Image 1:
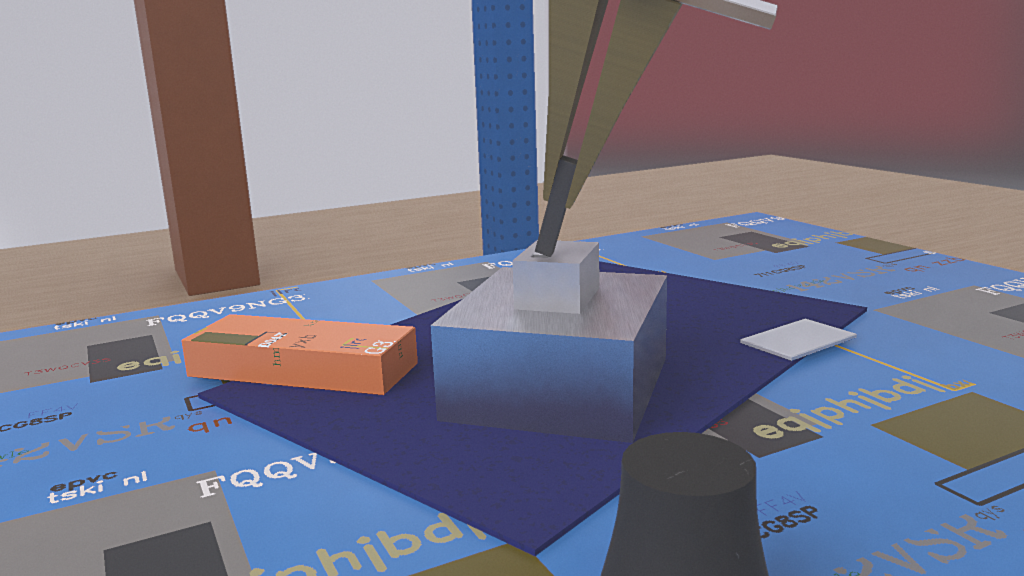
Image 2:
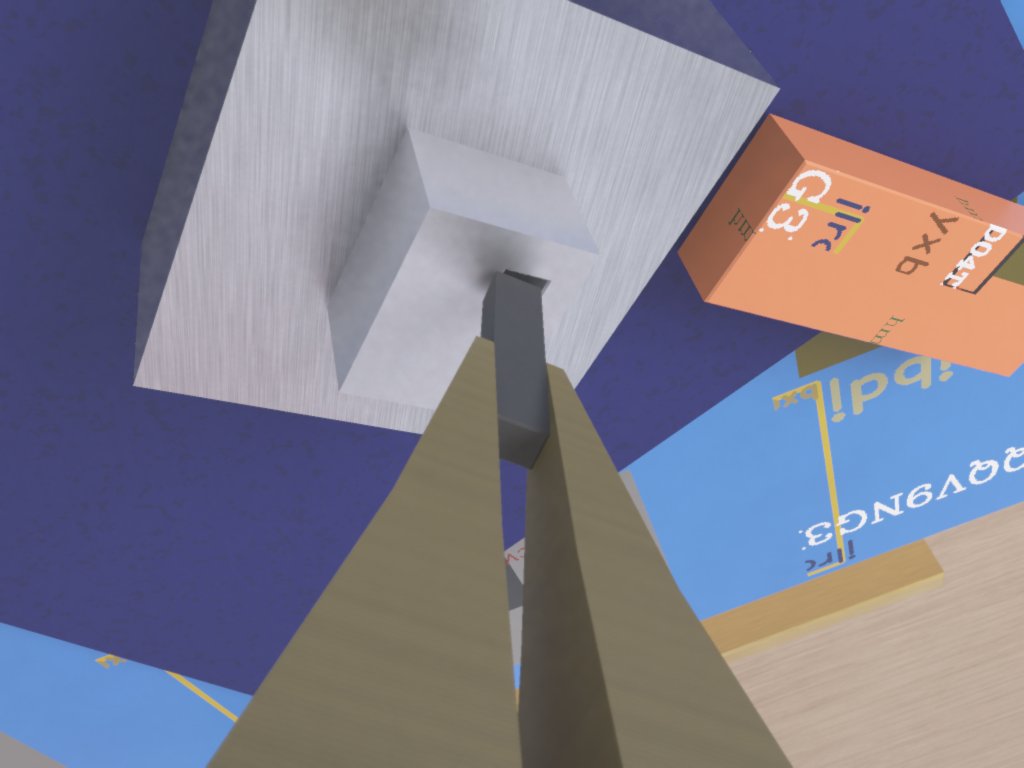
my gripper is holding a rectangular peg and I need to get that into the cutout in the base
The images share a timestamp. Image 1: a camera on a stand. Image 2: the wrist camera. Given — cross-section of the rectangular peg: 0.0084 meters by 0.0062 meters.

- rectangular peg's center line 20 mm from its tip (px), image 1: [554, 216]
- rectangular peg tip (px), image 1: [544, 252]
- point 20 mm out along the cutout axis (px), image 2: [546, 367]
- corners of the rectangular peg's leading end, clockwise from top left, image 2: [496, 269], [541, 287], [526, 317], [482, 300]
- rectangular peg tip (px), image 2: [511, 293]
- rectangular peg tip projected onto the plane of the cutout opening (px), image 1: [544, 255]
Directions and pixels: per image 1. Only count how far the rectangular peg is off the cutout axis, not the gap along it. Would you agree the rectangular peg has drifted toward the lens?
Yes
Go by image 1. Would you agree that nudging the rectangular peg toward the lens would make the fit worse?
Yes
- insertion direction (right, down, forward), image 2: [-0.22, -0.70, 0.68]
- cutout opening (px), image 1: [540, 255]
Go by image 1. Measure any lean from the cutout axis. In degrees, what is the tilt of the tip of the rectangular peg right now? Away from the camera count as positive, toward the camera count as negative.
+15°
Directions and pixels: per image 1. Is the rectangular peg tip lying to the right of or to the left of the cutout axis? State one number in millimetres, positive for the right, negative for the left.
1.9
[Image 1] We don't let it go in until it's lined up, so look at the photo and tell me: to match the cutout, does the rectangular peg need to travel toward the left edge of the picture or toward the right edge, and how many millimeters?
Toward the left edge, 1.9 mm
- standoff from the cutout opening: 1.9 mm
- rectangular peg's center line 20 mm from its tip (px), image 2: [511, 344]
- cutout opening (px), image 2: [519, 290]
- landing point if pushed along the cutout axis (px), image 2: [509, 287]
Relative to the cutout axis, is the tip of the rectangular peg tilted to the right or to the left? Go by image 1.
left
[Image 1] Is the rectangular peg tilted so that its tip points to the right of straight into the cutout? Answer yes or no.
no
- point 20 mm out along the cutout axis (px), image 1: [539, 215]
